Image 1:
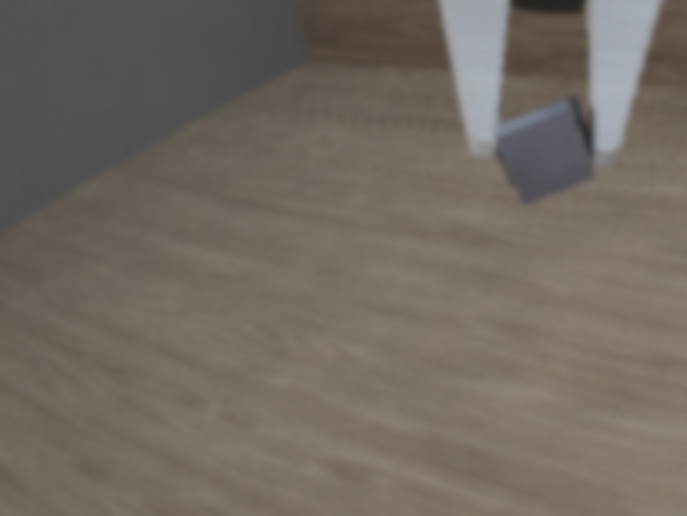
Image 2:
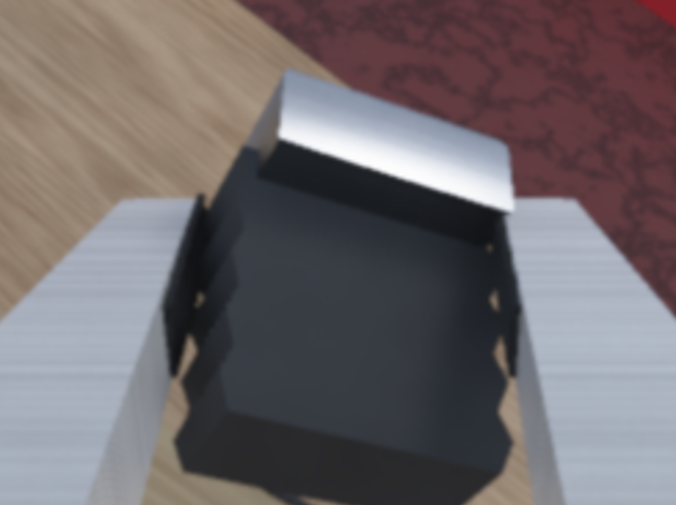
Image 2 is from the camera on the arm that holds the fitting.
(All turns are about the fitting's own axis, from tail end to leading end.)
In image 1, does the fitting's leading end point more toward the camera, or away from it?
Toward
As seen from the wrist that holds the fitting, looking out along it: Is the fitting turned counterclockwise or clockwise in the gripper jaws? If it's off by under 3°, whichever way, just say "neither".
Clockwise
